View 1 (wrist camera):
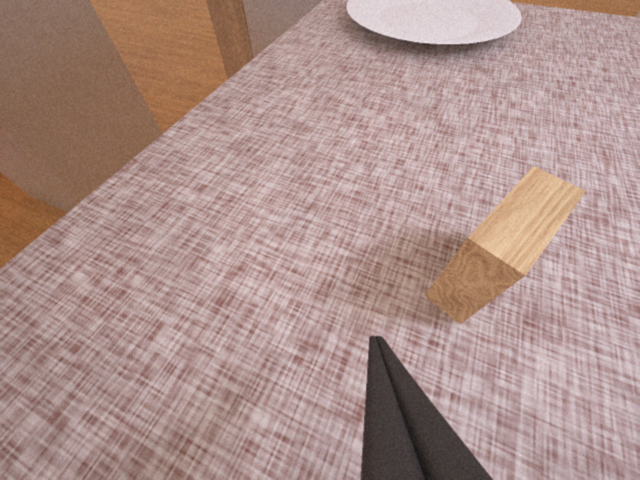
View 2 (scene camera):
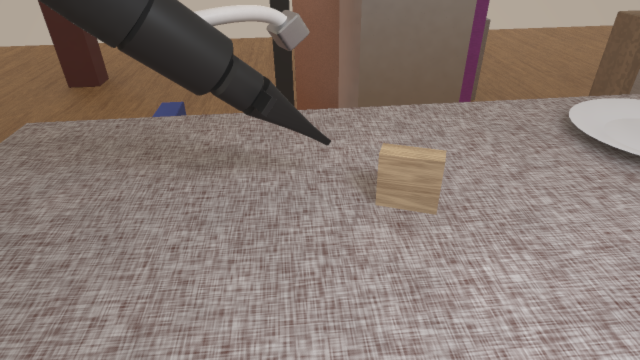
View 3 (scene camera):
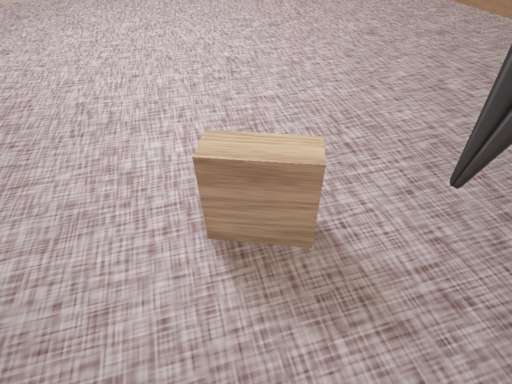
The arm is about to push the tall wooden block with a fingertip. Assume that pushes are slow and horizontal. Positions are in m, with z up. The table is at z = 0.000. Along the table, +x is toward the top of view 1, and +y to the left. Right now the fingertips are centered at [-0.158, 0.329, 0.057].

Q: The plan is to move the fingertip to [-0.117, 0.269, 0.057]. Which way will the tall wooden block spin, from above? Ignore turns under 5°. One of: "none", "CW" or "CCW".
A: none
